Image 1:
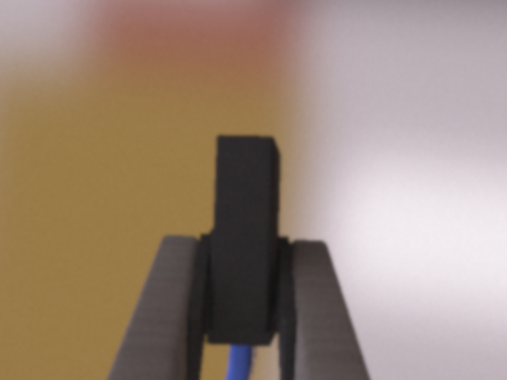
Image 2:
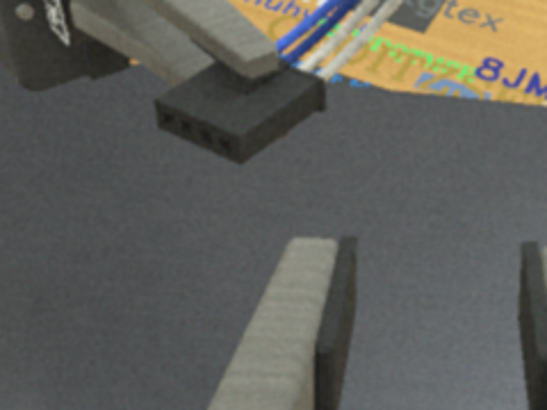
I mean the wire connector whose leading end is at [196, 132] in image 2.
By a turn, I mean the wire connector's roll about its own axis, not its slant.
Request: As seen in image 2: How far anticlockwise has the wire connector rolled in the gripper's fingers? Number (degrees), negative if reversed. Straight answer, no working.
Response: -4
